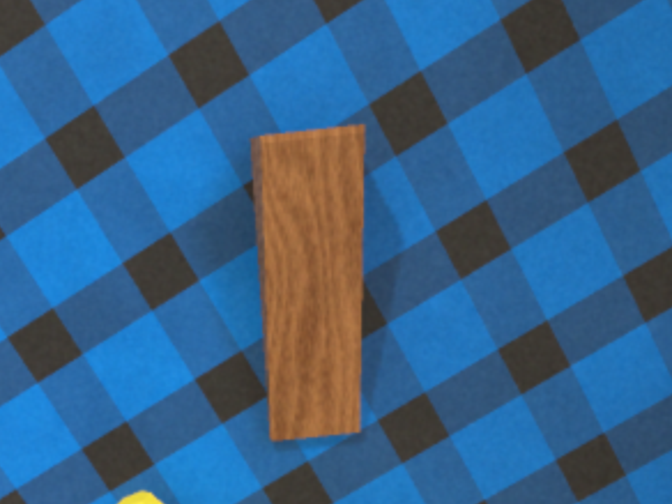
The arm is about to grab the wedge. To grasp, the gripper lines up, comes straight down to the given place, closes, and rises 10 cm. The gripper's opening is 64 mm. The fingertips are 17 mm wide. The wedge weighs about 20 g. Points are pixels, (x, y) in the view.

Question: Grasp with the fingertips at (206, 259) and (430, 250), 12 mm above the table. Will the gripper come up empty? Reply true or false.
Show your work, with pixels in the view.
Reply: Way in: clear.
The fingers overlap it by 6 mm from their tips.
Width at the pads: 28 mm
Once gripped, the pads press on it head-on.
Weight: about 20 g
Center of mass: (308, 253), 0 mm horizontally from the middle of where it's gripped
The pads can hold that.
Answer: false
